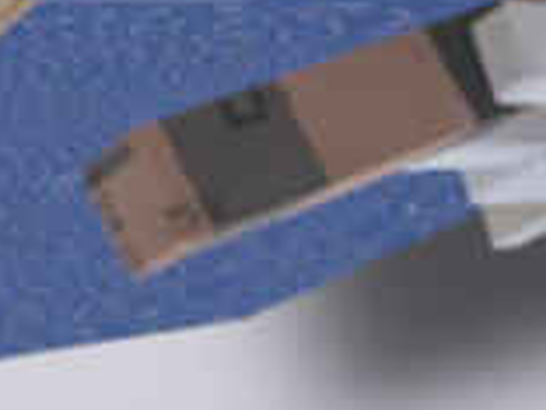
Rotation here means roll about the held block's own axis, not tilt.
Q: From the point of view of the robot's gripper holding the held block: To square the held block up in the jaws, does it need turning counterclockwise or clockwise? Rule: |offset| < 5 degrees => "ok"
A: ok
